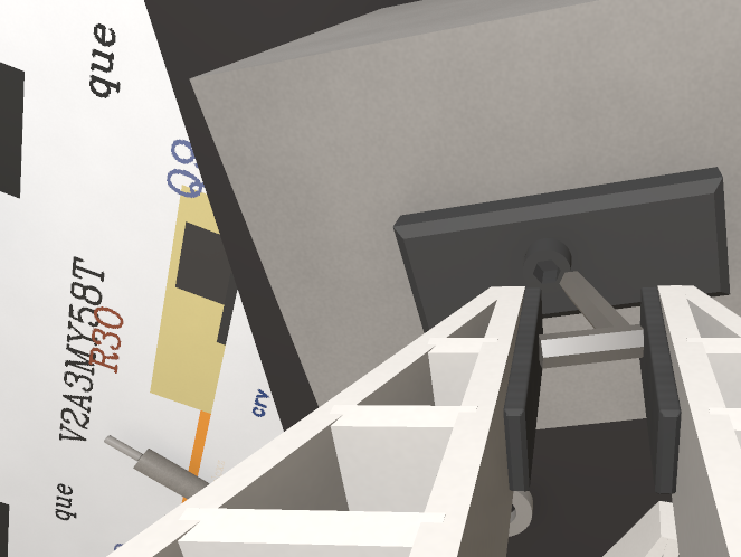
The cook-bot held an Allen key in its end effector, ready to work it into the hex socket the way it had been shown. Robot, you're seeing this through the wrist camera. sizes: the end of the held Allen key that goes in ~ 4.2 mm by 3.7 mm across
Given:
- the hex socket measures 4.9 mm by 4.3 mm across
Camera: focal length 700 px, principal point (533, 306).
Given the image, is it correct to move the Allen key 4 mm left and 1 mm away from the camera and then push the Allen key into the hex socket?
Not yet. Swing the Allen key's rear end 13 degrees left and 13 degrees away from the camera, pivoting on its tip. Roll it 8 degrees counterclockwise, as seen from its rear end. Then make that move, and push it straight in.
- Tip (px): (571, 282)
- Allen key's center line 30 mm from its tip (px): (623, 340)
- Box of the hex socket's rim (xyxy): [533, 260, 560, 283]
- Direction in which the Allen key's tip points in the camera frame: [-0.17, -0.28, 0.95]
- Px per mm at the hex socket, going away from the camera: 5.2
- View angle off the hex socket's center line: 25 degrees

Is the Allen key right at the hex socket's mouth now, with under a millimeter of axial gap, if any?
No
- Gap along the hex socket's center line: 5 mm
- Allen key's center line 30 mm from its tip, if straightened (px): (566, 384)
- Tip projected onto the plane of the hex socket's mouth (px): (572, 269)
